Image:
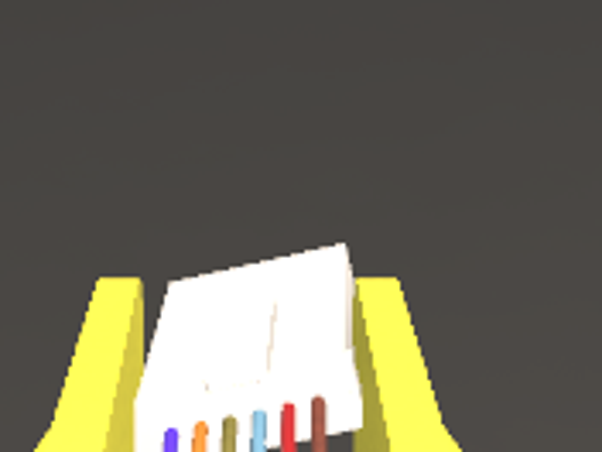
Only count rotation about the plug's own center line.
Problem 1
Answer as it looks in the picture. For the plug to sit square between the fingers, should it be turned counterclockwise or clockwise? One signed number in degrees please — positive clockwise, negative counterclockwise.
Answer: +14
